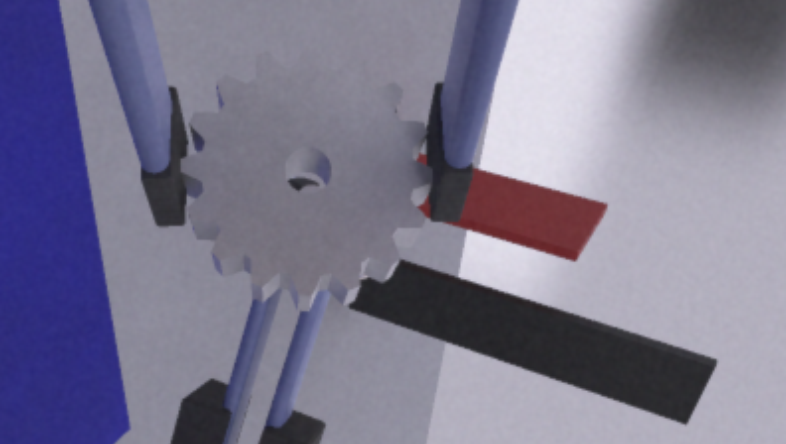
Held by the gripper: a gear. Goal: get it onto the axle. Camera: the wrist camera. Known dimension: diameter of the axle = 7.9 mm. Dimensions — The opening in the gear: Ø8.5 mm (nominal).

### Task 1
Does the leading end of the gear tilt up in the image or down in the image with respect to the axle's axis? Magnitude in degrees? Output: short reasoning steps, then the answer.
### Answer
Leading end at [305, 193]
10 mm back along its center line: [308, 173]
If it were straight, that would be at [297, 182]
The difference has a component of 9.7 px up in the image
At about 5.7 px/mm, that's 9.7 / 5.7 = 1.7 mm
Its back end leans asin(1.7 / 10) = 10° that way, so its leading end points down in the image
Answer: 10° down
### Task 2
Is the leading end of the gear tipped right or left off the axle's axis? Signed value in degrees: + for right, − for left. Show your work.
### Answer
Leading end at [305, 193]
10 mm back along its center line: [308, 173]
If it were straight, that would be at [297, 182]
The difference has a component of 10.5 px right
At about 5.43 px/mm, that's 10.5 / 5.43 = 1.9 mm
Its back end leans asin(1.9 / 10) = 11° that way, so its leading end points left
Answer: -11
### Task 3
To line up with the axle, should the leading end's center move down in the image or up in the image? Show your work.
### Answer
Leading end at [305, 193], axle at [311, 200]
Gap along the axis ≈ 59.3 mm
Pushed straight on, it lands at [340, 237]
Its miss has a component of 37.7 px down in the image
Scale that way ≈ 3.9 px/mm
Offset = 37.7 / 3.9 = 9.7 mm
Answer: Up
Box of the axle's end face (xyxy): [296, 184, 325, 215]
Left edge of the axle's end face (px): [296, 200]
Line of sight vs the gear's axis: 21°
